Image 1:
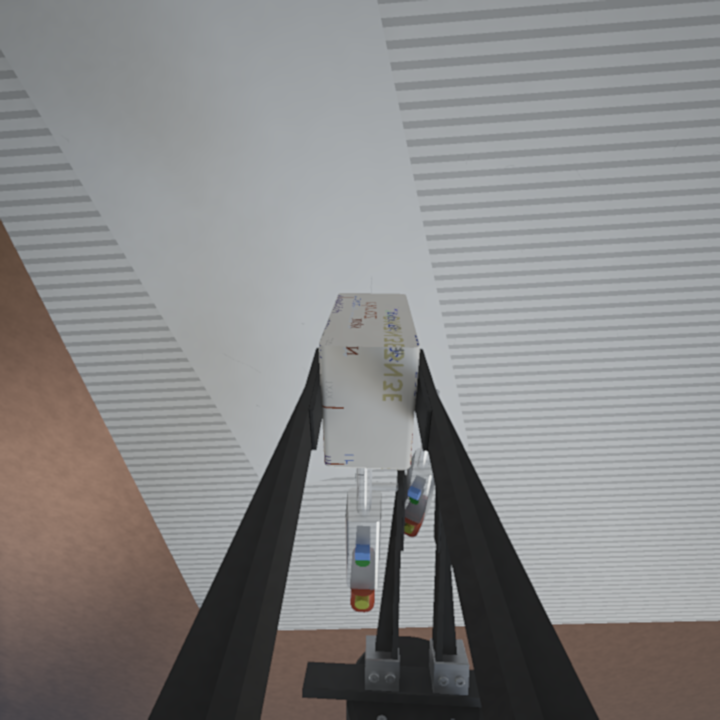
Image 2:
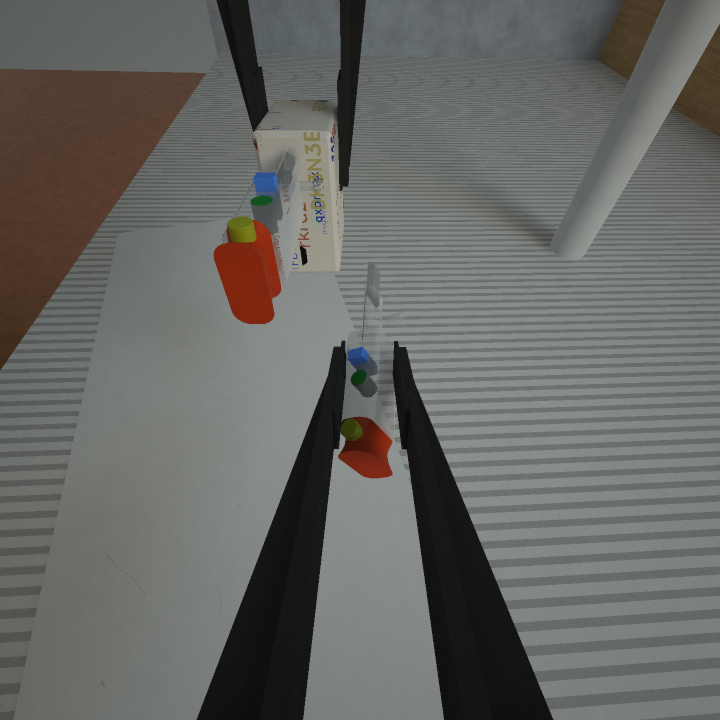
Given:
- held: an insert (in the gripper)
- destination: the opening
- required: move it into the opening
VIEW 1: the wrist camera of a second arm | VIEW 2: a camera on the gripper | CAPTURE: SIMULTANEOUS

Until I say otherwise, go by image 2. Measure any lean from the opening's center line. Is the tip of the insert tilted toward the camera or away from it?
toward
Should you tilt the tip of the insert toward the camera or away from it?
away
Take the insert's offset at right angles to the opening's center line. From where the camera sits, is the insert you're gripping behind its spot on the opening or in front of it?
Behind
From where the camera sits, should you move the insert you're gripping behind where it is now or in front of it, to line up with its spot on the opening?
In front
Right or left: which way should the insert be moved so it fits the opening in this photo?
left
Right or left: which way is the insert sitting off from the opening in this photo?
right
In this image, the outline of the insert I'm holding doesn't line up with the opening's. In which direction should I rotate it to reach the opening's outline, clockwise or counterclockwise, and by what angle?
Clockwise, 26°.
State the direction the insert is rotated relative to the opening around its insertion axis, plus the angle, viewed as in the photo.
counterclockwise, 26°
